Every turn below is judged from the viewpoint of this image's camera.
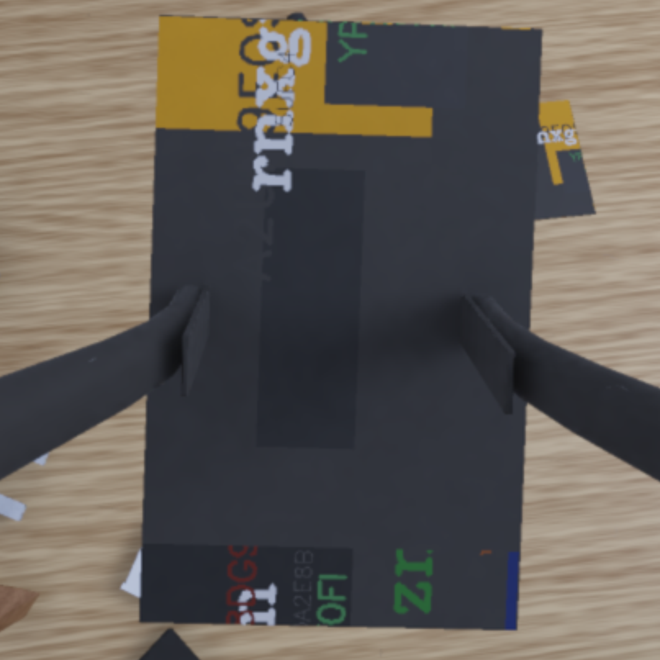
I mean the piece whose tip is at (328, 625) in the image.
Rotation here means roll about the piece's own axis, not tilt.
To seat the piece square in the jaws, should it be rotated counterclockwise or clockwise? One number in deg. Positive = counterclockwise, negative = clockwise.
-6
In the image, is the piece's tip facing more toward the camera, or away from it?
away
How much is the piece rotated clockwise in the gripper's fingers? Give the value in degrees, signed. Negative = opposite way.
-6
